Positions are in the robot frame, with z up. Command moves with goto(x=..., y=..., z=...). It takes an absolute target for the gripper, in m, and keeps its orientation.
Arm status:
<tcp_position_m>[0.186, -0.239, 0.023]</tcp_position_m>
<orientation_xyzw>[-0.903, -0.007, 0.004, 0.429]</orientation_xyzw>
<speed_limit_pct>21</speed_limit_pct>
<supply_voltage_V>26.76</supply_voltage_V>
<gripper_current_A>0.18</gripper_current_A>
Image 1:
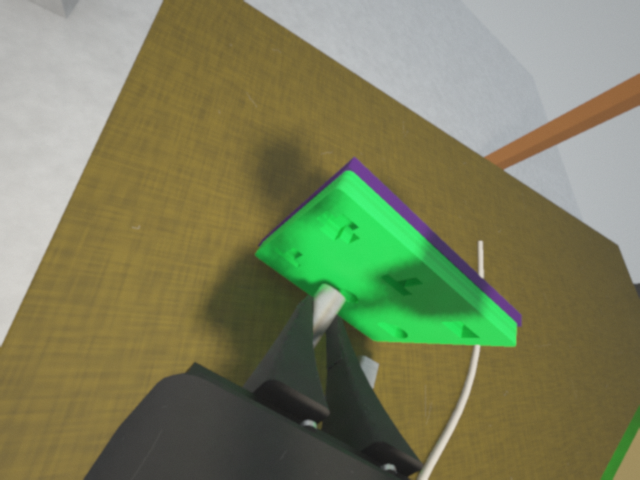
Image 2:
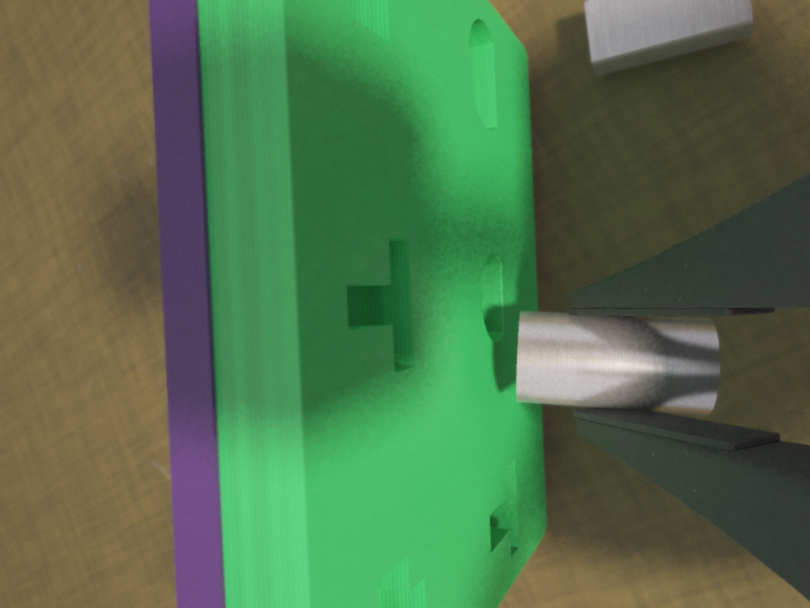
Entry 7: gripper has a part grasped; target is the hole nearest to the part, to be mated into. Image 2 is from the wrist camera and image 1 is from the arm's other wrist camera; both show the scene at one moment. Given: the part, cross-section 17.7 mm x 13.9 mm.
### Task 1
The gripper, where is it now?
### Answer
[0.186, -0.239, 0.023]
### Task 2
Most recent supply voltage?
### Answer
26.76 V
